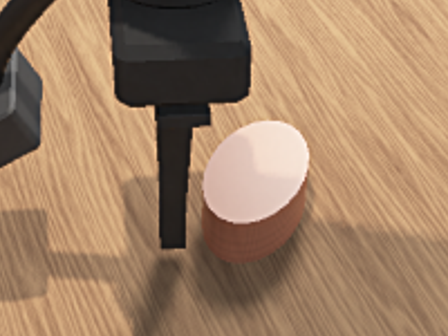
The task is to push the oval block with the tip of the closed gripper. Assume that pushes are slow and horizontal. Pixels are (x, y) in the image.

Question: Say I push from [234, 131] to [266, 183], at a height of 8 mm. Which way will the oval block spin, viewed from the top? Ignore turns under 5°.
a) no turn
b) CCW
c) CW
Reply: c
